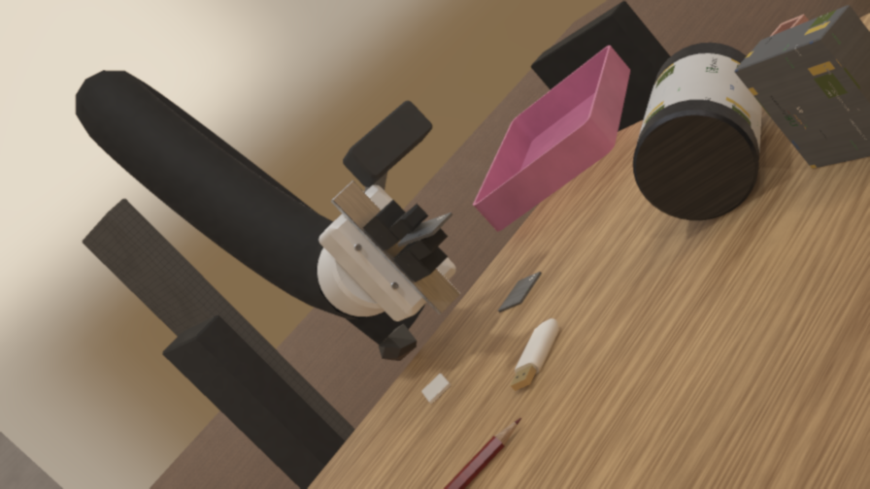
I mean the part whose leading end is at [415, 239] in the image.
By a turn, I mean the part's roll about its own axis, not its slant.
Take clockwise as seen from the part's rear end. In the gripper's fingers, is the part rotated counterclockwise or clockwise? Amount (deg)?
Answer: 19° counterclockwise
